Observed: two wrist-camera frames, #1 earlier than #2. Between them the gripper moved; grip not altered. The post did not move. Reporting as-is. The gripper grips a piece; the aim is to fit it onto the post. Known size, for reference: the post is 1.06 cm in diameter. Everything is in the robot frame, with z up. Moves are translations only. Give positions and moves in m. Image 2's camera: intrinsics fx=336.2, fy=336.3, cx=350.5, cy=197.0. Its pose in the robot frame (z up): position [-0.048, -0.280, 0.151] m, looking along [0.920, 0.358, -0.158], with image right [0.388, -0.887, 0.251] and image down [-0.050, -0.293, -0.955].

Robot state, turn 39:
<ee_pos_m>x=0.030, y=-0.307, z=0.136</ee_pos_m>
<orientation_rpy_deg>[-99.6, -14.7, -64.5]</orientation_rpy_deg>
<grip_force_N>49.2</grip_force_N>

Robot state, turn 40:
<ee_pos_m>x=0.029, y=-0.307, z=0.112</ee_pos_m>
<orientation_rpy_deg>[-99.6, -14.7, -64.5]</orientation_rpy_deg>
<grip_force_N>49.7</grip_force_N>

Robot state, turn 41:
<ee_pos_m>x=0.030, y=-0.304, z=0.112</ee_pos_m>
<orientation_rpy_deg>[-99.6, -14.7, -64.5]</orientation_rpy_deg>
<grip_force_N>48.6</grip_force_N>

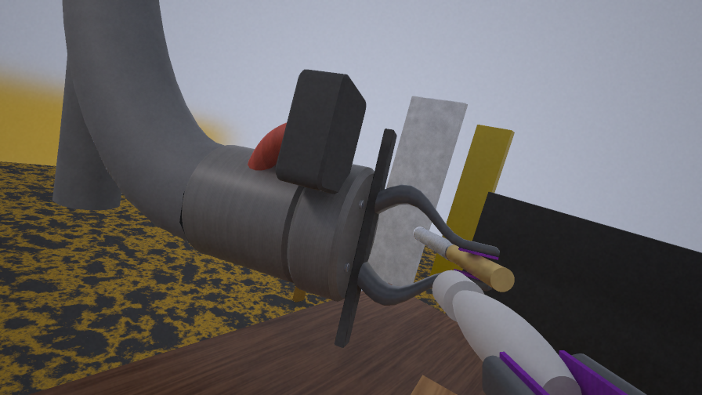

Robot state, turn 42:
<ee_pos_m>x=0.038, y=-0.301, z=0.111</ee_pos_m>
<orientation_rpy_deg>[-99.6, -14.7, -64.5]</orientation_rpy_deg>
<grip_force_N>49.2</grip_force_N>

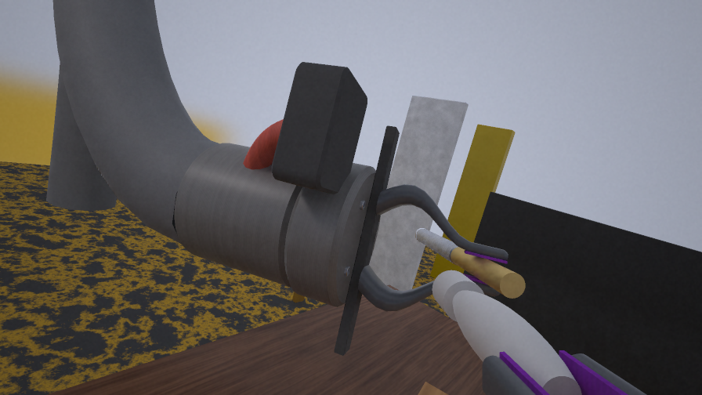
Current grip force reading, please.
49.2 N
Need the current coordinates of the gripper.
x=0.038, y=-0.301, z=0.111
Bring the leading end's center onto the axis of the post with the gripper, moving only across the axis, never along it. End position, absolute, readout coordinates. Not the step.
x=0.049, y=-0.323, z=0.118
